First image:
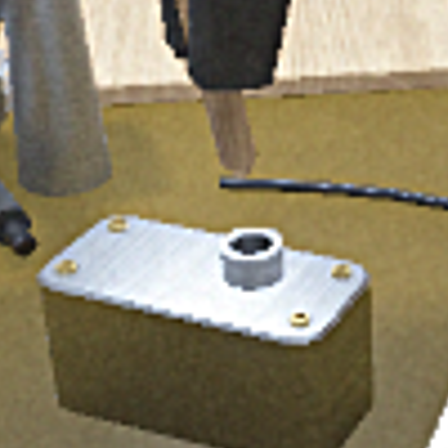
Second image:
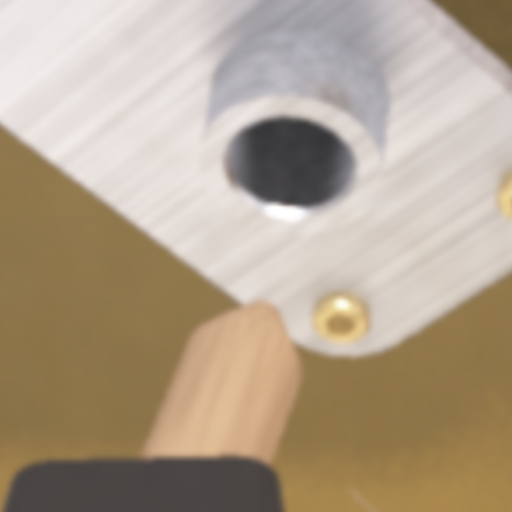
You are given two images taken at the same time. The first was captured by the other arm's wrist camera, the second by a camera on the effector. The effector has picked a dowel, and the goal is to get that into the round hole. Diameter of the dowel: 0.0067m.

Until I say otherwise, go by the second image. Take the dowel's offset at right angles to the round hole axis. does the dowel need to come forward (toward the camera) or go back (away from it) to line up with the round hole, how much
back, 0.6 mm
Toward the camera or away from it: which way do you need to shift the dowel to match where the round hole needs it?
Away
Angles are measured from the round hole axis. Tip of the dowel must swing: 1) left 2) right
1
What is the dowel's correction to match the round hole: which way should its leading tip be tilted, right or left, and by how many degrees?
Left, 9.3 degrees
